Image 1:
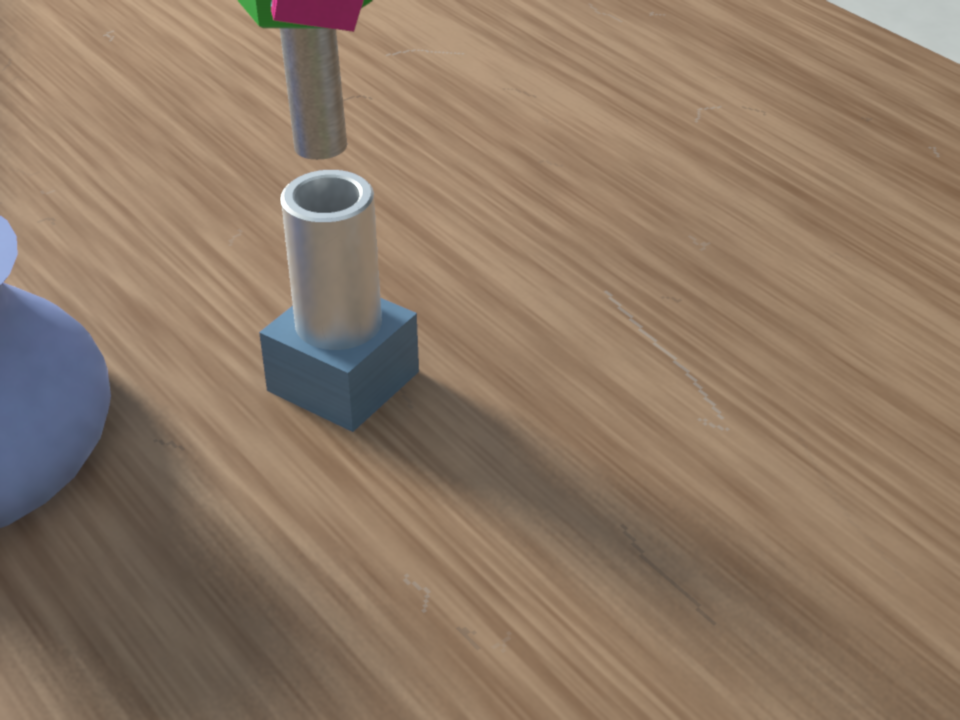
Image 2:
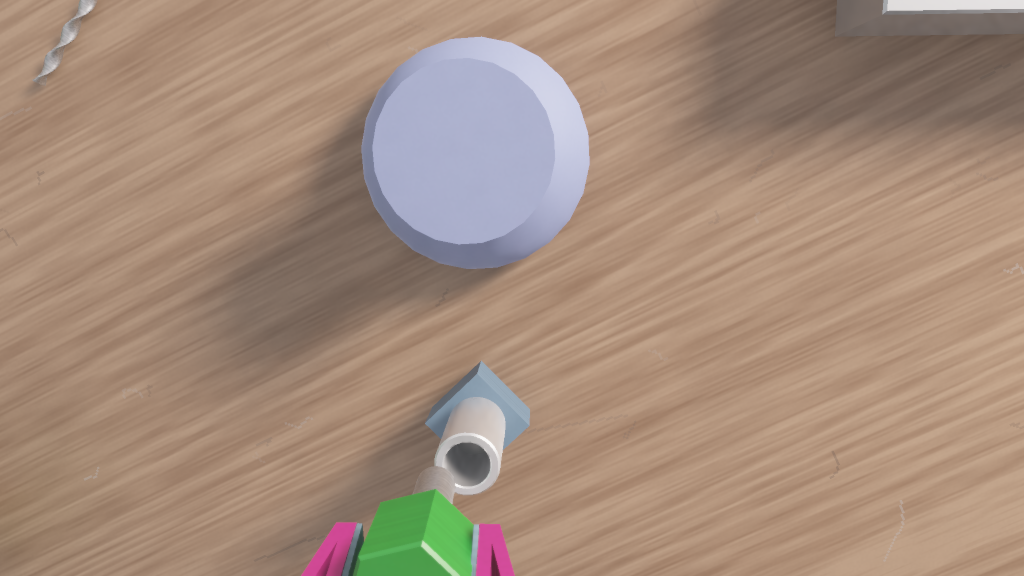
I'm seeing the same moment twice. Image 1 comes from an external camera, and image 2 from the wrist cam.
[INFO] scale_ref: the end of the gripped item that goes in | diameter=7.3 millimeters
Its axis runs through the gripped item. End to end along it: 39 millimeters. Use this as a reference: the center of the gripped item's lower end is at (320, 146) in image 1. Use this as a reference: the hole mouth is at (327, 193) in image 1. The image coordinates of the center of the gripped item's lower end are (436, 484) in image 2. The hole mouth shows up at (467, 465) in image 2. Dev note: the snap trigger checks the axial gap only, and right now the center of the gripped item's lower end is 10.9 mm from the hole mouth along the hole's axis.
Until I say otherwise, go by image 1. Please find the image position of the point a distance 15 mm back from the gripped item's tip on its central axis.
(309, 46)
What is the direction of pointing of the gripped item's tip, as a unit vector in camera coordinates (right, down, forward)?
[0.03, 0.79, 0.62]
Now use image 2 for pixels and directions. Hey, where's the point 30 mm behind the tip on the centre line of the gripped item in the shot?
(414, 569)
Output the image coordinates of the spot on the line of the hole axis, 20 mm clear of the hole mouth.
(455, 510)
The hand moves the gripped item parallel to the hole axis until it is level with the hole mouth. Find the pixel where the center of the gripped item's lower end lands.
(443, 461)
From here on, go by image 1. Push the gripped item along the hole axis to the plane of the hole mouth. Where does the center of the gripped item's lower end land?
(326, 212)
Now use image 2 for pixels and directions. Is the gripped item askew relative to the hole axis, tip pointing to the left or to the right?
Left
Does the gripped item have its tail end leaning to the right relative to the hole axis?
Yes
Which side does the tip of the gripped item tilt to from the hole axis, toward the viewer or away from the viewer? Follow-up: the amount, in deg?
Away, 1°
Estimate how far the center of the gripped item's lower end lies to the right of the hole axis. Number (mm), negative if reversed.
-4.7
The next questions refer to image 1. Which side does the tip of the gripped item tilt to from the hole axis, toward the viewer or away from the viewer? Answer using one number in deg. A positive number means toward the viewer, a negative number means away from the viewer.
2
